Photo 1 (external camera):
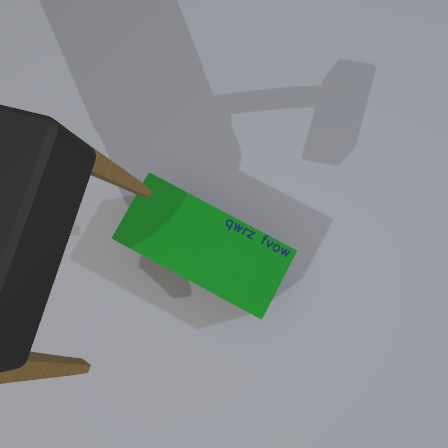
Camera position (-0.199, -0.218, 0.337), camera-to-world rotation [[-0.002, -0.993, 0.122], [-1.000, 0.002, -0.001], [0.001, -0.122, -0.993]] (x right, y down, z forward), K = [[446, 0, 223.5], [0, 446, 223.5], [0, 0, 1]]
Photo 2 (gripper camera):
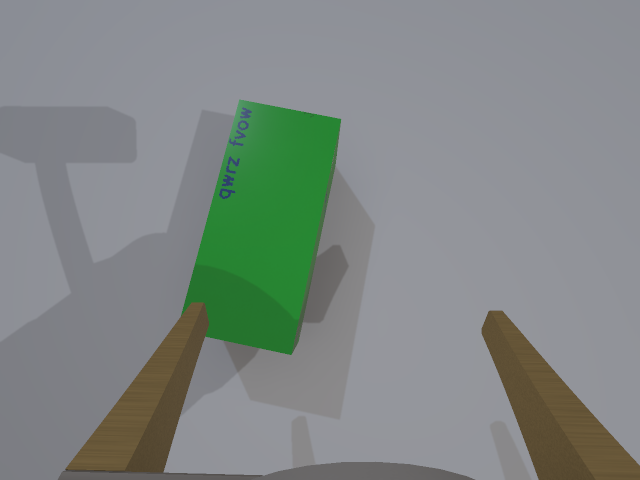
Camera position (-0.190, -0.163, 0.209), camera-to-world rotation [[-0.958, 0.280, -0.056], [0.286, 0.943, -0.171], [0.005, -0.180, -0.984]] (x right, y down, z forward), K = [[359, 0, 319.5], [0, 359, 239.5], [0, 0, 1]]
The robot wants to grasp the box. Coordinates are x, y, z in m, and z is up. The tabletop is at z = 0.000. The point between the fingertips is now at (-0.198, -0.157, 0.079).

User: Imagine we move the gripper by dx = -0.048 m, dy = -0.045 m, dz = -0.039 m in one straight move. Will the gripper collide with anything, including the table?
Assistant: Yes
